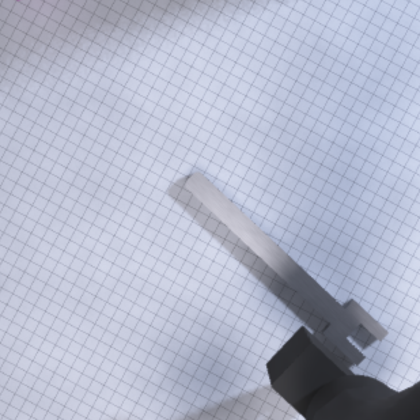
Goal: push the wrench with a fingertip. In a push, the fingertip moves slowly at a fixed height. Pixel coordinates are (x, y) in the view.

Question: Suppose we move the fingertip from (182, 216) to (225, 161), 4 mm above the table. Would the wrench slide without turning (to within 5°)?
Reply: No
